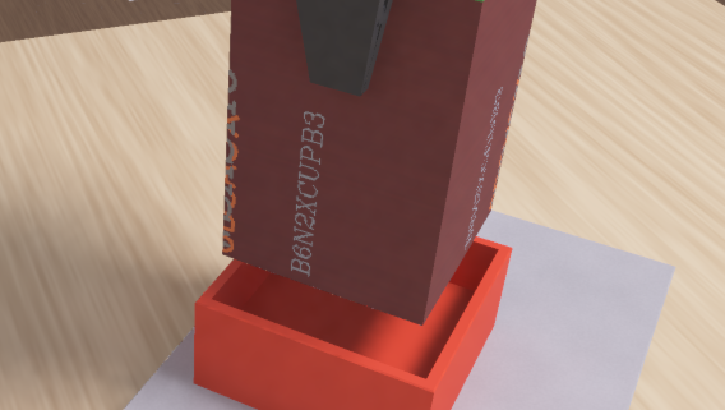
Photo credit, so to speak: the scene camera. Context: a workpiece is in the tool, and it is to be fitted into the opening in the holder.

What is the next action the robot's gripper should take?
It's lined up and straight, so guide it straight in.
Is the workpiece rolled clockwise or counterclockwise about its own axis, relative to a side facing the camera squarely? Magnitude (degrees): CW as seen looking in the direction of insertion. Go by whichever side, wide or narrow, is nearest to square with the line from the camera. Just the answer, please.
clockwise, 18 degrees
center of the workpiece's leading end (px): [361, 233]
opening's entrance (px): [360, 273]
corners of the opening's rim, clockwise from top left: [307, 187], [498, 249], [426, 379], [211, 299]
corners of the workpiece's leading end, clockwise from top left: [310, 156], [490, 212], [422, 327], [222, 256]
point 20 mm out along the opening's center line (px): [368, 213]
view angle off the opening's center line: 52 degrees
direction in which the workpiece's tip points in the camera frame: [-0.04, 0.80, 0.60]
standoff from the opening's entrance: 12 mm
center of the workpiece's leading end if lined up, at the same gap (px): [364, 237]
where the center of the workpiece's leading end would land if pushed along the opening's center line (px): [356, 269]
